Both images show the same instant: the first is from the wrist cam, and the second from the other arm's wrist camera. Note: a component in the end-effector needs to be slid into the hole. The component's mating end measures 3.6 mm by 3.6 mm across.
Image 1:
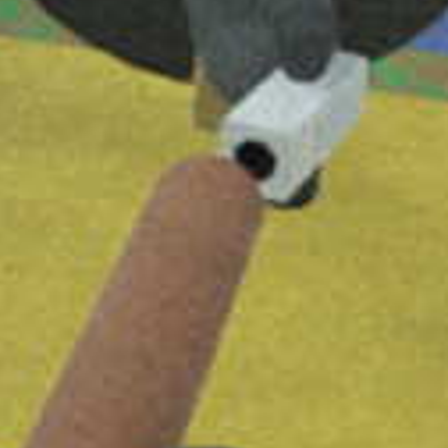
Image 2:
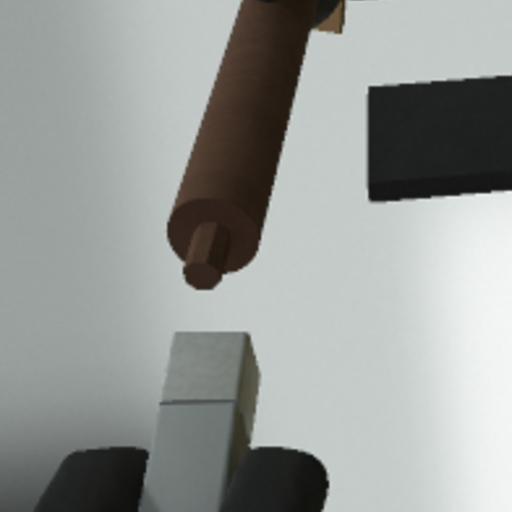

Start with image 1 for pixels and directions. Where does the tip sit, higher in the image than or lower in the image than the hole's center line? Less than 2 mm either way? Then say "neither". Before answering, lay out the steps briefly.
Tip at (223, 173), hole at (254, 160)
Gap along the axis ≈ 10.7 mm
Pushed straight in, it lands at (265, 132)
Its miss has a component of 29.3 px up in the image
Scale that way ≈ 10.05 px/mm
Offset = 29.3 / 10.05 = 2.9 mm
=> Higher
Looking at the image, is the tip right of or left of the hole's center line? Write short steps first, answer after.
Tip at (223, 173), hole at (254, 160)
Gap along the axis ≈ 10.7 mm
Pushed straight in, it lands at (265, 132)
Its miss has a component of 13.0 px right
Scale that way ≈ 10.19 px/mm
Offset = 13.0 / 10.19 = 1.3 mm
=> Right
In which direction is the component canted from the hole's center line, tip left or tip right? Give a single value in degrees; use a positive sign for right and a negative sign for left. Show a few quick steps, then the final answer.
Tip at (223, 173)
30 mm back along its center line: (154, 333)
If it were straight, that would be at (75, 319)
The difference has a component of 74.0 px right
At about 12.76 px/mm, that's 74.0 / 12.76 = 5.8 mm
Its rear end leans asin(5.8 / 30) = 11° that way, so its tip points left
=> -11
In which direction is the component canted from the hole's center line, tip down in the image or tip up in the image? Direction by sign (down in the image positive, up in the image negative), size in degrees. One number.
-2
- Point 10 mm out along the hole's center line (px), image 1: (215, 200)
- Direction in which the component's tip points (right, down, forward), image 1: [-0.03, -0.46, 0.89]
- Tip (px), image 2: (201, 276)
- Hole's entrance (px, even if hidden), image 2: (217, 355)
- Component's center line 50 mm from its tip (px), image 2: (268, 41)
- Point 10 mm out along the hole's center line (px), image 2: (231, 276)
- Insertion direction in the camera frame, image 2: [0.03, 0.79, -0.61]
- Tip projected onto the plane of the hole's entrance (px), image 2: (185, 361)
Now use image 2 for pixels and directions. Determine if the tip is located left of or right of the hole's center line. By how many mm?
Left, 2.7 mm
